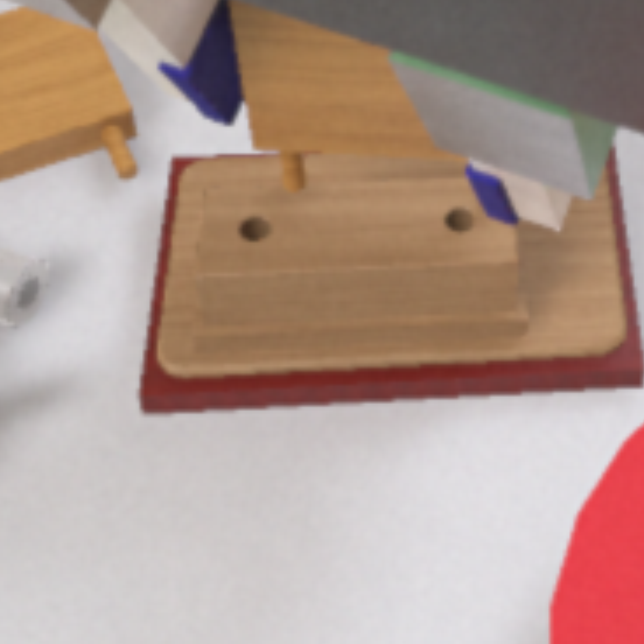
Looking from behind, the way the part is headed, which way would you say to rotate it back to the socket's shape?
Counterclockwise.
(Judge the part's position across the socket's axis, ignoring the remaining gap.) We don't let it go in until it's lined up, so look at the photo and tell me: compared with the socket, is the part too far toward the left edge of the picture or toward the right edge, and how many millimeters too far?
Toward the right edge, 6.9 mm
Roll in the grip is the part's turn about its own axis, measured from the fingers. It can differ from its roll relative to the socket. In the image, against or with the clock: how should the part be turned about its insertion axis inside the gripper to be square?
with the clock
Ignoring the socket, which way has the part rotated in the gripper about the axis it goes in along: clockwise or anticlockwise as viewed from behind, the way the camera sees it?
anticlockwise
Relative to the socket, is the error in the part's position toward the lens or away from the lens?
Away from the lens
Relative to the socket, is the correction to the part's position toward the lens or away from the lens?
Toward the lens
